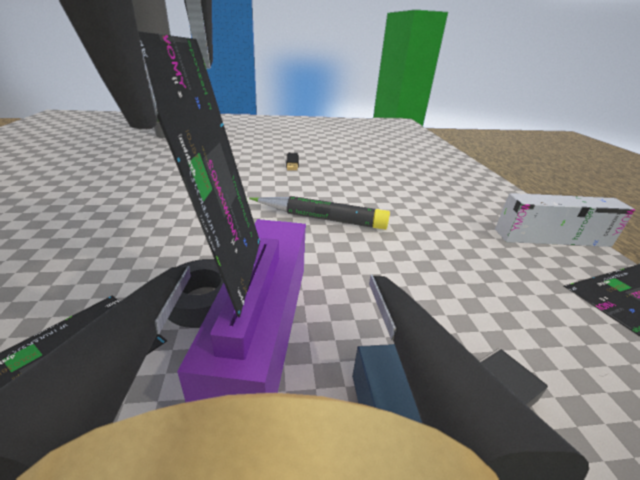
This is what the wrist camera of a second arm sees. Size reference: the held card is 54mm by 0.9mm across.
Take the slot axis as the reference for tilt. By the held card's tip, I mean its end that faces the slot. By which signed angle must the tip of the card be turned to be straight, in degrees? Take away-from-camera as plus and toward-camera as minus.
+6°
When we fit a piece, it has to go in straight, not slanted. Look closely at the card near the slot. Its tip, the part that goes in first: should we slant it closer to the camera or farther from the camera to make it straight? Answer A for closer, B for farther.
B
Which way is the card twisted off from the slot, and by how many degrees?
Counterclockwise, 7°
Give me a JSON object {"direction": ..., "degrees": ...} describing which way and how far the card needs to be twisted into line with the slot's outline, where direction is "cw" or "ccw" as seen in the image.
{"direction": "cw", "degrees": 7}
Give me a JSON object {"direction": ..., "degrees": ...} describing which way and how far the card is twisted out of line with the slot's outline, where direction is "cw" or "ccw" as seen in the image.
{"direction": "ccw", "degrees": 7}
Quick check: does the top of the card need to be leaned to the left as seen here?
No.
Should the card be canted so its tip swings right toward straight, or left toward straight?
Left
